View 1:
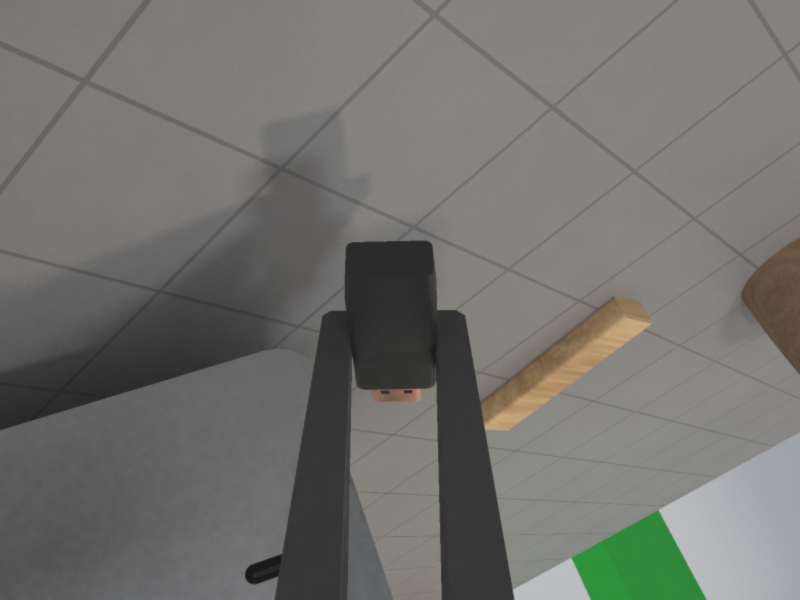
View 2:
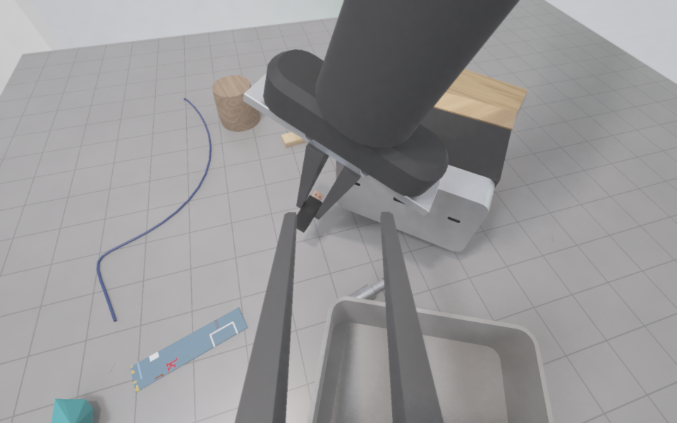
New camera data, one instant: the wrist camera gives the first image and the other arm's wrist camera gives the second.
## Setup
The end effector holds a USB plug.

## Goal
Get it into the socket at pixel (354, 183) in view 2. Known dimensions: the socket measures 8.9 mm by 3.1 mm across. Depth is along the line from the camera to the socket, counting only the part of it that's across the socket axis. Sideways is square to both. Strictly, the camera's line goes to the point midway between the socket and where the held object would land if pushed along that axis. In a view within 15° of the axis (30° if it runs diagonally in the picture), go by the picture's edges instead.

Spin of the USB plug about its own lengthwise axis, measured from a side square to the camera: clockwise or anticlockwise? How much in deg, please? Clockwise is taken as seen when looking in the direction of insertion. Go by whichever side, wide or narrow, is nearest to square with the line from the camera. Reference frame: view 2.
Hard to tell from this view: probably between 20° clockwise and 14° anticlockwise. A closer look or another angle would help.
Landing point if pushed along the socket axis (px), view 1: [397, 417]
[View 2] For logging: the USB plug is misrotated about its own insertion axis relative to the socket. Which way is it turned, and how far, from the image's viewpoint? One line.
clockwise 19 degrees
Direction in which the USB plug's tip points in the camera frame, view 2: [0.42, -0.77, 0.47]
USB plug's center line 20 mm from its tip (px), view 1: [393, 324]
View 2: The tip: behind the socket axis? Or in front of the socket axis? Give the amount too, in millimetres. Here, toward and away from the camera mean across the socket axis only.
24.7 mm behind
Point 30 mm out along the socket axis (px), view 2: [337, 212]
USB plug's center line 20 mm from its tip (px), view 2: [307, 212]
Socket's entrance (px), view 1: [273, 567]
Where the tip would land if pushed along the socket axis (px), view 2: [324, 185]
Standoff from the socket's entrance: 8.4 mm
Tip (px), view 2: [319, 193]
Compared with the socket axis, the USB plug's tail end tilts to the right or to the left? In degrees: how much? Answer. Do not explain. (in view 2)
2° right
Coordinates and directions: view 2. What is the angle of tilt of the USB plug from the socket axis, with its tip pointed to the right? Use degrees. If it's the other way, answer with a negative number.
-2
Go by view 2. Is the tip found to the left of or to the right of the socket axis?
Left
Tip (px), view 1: [397, 395]
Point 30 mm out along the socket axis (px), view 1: [242, 503]
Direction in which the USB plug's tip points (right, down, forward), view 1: [0.03, 0.59, 0.80]
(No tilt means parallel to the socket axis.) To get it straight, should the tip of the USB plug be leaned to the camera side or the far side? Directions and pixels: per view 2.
Lean it 4° to the far side.
